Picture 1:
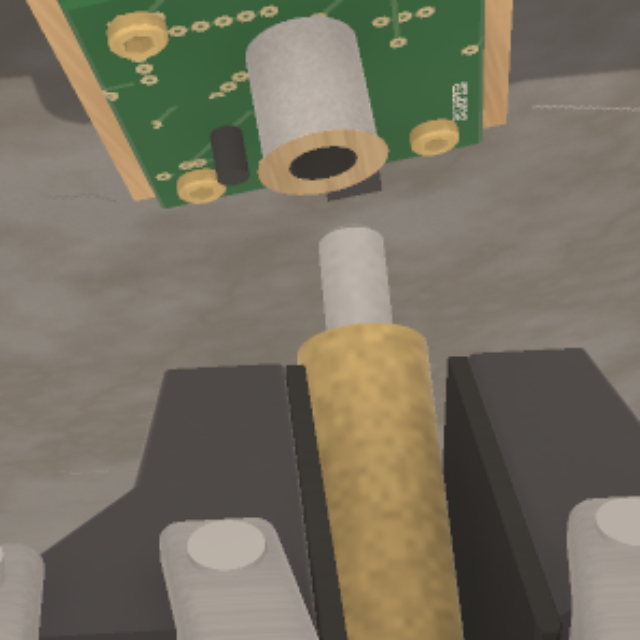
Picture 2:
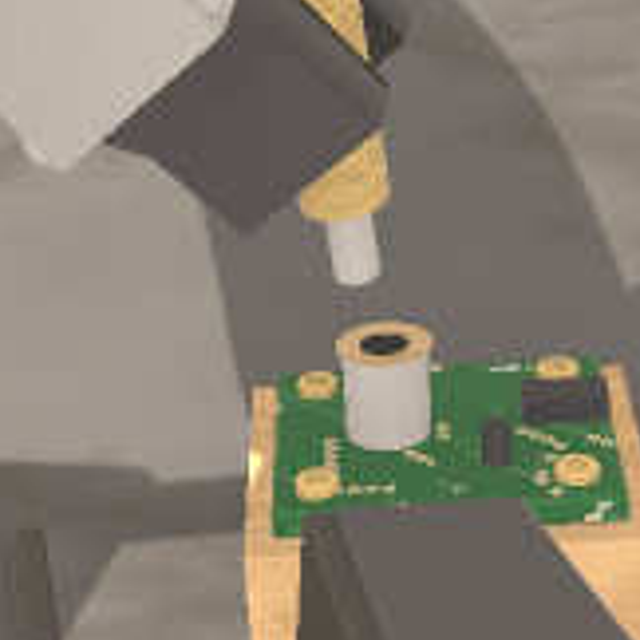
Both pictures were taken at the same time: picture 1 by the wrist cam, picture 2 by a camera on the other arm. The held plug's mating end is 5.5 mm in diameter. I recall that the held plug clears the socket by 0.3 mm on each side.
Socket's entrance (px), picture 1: (323, 163)
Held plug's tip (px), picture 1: (350, 235)
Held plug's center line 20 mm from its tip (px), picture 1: (372, 454)
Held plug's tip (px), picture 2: (359, 278)
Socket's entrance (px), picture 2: (384, 344)
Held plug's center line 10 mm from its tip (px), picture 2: (346, 206)
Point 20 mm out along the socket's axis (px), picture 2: (375, 193)
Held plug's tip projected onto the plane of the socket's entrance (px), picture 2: (362, 341)
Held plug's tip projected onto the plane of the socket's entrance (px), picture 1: (332, 147)
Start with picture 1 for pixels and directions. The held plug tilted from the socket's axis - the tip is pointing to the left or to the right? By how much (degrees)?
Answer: 5° right
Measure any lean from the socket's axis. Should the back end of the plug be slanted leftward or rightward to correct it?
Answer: It should be slanted rightward.
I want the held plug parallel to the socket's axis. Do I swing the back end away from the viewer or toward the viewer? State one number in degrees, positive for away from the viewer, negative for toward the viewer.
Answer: 5
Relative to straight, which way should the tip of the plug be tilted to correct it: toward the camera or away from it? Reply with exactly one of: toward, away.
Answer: toward
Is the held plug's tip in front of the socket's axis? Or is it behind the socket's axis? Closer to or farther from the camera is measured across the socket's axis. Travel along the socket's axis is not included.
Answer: In front
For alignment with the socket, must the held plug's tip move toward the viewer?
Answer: No
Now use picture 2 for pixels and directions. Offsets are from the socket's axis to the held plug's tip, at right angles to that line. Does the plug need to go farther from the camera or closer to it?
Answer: Closer to the camera, by 1 mm.
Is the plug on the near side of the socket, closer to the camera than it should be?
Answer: No
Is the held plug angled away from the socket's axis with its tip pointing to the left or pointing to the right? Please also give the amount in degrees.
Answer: 5° right
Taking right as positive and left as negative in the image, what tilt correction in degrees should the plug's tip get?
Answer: -5°
